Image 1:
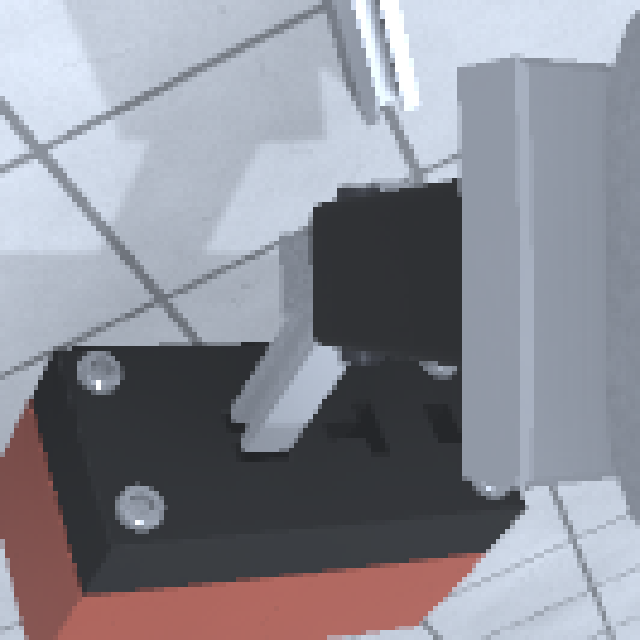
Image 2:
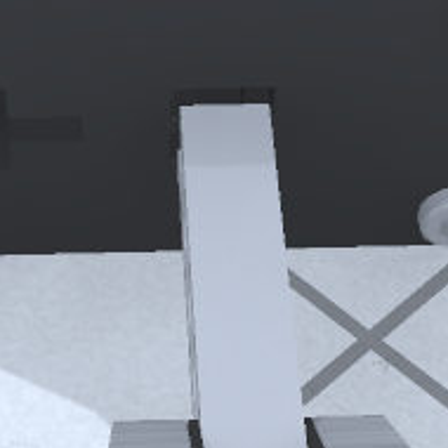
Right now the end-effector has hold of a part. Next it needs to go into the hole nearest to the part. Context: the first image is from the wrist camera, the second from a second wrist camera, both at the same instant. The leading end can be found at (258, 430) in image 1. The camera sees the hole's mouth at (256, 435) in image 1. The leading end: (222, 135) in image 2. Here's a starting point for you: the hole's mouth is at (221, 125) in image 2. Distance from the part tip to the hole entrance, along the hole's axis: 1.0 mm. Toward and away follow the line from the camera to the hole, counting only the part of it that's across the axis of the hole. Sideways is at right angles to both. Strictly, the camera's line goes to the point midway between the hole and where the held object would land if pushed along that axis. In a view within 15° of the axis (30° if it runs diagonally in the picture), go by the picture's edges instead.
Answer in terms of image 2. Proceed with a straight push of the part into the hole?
Yes. It's lined up and straight, so slide it straight in.

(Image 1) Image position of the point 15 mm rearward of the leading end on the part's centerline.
(298, 371)

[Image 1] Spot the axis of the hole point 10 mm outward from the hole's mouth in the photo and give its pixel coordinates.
(282, 397)

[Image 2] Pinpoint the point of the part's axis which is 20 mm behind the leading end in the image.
(237, 319)

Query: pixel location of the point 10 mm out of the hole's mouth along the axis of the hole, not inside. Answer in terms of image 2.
(229, 212)

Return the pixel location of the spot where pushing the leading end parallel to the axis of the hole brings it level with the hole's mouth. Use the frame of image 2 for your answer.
(221, 127)

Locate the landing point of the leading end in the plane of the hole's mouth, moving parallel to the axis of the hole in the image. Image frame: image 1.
(256, 434)
